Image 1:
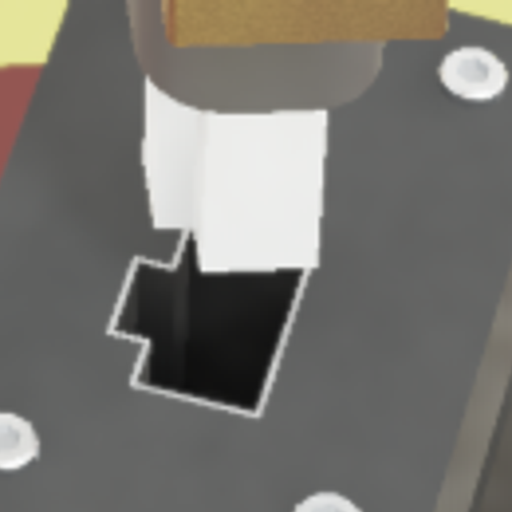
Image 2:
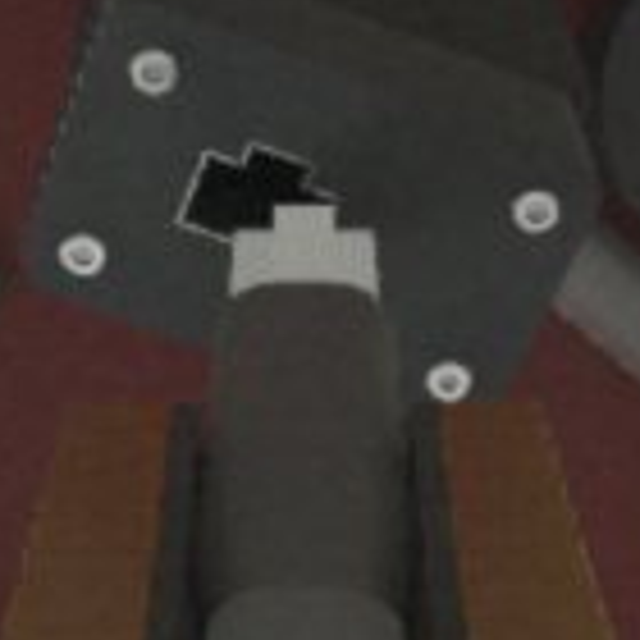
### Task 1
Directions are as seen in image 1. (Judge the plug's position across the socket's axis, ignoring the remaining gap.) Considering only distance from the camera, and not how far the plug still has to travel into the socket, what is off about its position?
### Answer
It is too far from the camera
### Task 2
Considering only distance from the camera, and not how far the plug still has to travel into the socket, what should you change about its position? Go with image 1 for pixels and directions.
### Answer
Move it closer to the camera
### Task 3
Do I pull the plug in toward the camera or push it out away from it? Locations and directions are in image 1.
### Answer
Pull it in toward the camera, 4.3 mm.
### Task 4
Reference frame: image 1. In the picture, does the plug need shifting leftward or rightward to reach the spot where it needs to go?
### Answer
It needs shifting leftward.
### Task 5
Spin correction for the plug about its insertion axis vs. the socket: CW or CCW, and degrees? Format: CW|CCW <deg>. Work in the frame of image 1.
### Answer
CW 22
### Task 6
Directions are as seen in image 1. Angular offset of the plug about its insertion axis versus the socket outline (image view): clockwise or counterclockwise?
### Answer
counterclockwise
